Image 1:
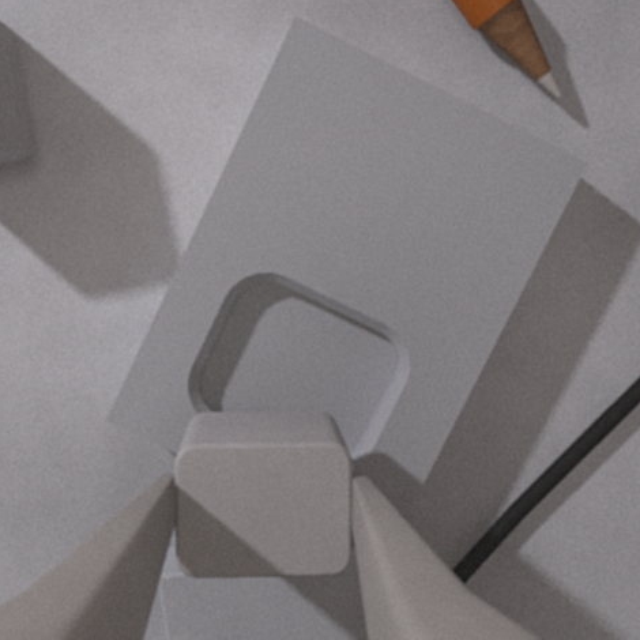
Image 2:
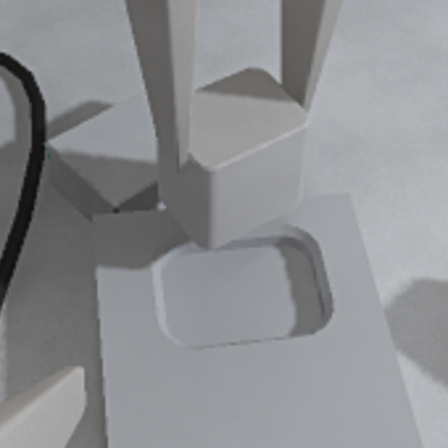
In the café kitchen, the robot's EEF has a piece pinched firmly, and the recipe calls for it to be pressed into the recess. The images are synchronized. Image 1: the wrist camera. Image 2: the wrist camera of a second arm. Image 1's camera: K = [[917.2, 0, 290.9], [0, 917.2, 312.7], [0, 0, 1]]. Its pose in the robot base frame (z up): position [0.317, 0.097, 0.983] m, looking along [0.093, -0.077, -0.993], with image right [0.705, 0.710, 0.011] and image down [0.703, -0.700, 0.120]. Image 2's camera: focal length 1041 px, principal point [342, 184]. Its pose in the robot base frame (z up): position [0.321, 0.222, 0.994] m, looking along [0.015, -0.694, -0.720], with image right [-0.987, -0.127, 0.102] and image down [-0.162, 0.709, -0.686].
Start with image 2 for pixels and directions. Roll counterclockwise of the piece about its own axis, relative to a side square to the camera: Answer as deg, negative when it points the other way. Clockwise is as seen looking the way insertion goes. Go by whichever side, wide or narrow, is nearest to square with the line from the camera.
35
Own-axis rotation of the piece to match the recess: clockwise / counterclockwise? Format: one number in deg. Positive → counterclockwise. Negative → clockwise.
-26
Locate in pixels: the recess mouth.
[242, 283]
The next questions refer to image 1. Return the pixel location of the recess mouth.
[298, 375]
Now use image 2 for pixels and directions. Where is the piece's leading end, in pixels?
[230, 198]
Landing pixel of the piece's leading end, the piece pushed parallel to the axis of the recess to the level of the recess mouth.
[229, 226]
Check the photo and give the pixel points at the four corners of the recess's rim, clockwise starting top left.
[157, 241], [306, 227], [331, 326], [169, 345]
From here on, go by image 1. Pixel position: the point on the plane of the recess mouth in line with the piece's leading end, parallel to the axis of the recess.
[263, 453]
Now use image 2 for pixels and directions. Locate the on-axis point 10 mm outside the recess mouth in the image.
[243, 255]
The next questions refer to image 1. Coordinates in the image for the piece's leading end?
[262, 468]
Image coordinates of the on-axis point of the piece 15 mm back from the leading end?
[263, 489]
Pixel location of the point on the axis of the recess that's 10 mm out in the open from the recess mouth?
[299, 385]
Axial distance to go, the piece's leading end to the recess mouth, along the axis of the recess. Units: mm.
10.2 mm
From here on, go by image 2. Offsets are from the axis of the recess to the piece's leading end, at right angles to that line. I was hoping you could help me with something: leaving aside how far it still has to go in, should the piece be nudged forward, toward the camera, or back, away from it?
forward
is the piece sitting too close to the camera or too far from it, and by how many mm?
too far from the camera, 16.9 mm
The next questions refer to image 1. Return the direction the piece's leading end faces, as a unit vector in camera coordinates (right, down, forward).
[-0.04, -0.08, 1.00]
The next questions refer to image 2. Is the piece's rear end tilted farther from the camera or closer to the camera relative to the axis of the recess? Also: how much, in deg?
3 degrees closer
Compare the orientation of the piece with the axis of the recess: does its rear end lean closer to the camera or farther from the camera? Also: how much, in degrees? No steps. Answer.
3 degrees closer
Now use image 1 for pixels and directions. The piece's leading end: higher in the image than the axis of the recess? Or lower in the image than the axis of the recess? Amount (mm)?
15.8 mm lower
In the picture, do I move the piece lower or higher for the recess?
Move it higher in the picture.
